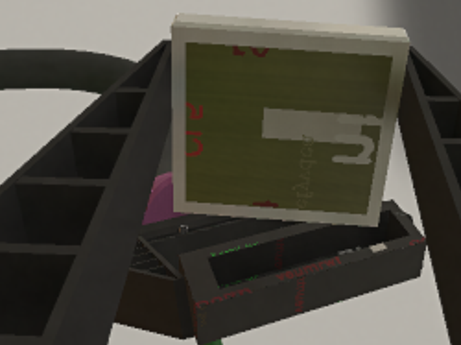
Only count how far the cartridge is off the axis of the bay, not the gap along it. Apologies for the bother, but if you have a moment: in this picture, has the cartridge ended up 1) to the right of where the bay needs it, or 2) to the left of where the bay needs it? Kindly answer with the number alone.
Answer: 2

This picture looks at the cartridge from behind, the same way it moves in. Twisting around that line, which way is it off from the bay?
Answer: Clockwise.

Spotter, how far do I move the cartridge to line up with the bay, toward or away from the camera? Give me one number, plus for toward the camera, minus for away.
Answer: -5.9 mm

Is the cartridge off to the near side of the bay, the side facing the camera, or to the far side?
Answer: near
